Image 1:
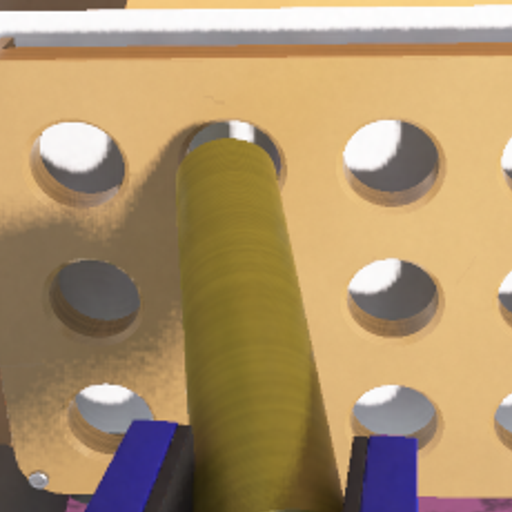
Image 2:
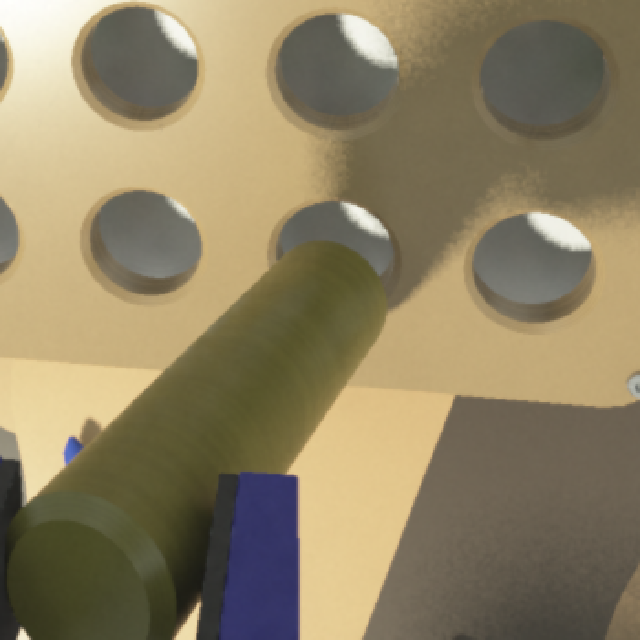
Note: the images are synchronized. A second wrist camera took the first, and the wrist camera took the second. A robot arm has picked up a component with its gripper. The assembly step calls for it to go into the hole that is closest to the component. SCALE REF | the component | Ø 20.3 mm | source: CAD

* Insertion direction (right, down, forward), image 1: [0.03, -0.34, 0.94]
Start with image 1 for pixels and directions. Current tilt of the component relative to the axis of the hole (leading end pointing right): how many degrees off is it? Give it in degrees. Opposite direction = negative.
-15
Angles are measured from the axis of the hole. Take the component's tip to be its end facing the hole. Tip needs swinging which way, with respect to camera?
Away from the camera.
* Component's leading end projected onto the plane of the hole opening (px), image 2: (334, 272)
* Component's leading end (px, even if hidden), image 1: (225, 174)
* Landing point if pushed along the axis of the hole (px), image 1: (231, 157)
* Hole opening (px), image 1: (232, 167)
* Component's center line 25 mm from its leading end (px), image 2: (281, 354)
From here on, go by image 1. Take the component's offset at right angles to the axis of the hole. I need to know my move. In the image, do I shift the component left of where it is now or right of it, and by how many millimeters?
Right of it, 0.9 mm
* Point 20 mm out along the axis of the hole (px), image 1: (216, 215)
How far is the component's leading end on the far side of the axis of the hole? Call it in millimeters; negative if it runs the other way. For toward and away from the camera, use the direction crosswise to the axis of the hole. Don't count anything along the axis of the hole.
-2.4
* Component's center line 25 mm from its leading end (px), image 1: (235, 254)
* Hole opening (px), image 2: (334, 259)
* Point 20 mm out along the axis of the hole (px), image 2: (324, 319)
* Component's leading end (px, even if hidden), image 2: (330, 295)
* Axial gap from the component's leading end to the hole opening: 7.9 mm
